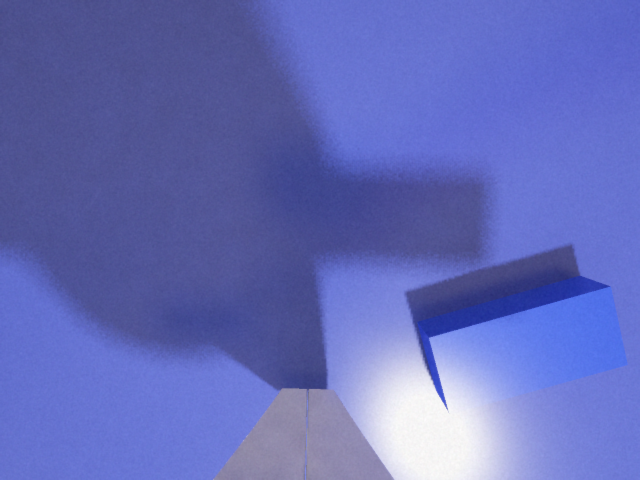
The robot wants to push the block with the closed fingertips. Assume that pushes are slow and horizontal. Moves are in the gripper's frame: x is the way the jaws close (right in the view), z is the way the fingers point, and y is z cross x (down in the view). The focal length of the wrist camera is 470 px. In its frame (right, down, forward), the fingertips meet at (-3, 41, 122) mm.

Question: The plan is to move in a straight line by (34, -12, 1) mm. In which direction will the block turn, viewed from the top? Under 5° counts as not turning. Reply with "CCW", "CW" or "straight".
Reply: straight
